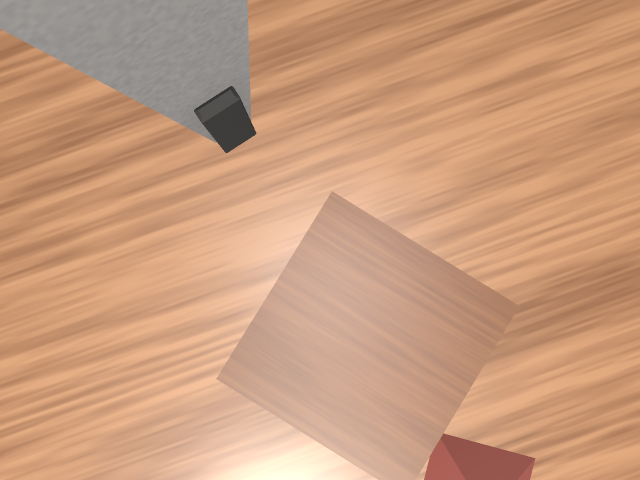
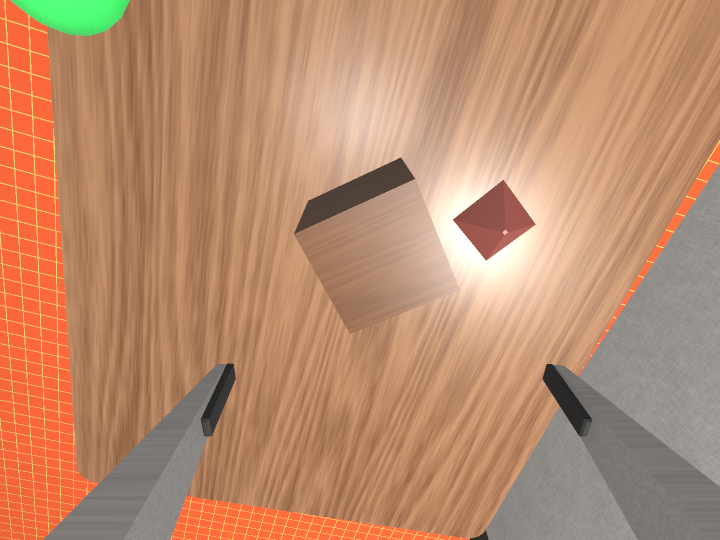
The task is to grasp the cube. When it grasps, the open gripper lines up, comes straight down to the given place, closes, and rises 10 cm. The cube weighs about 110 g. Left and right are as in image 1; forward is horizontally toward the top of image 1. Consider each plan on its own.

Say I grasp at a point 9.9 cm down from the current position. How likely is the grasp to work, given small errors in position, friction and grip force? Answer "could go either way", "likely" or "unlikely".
likely

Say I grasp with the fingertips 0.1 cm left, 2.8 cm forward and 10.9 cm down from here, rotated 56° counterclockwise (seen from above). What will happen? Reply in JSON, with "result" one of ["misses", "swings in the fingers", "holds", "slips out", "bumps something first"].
{"result": "slips out"}

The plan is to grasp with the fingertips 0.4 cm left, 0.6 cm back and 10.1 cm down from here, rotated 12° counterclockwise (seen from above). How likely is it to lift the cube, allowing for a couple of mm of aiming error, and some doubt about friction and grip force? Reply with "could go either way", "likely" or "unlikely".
likely

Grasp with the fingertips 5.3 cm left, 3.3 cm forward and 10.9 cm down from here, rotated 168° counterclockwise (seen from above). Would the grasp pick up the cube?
No.

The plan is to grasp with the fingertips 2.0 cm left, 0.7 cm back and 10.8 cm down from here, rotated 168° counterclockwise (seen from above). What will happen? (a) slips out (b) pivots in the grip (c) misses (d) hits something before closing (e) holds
a

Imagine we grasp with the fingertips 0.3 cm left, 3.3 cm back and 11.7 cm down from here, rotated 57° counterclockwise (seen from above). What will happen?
It slips out as the fingers close.

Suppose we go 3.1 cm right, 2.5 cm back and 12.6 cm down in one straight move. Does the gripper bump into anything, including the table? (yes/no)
yes

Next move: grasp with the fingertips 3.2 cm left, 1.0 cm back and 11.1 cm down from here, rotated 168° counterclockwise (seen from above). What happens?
It slips out as the fingers close.

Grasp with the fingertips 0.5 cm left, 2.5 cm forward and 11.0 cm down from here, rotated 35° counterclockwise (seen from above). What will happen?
A finger hits the cube on the way in.

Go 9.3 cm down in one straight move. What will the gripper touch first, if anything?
Nothing
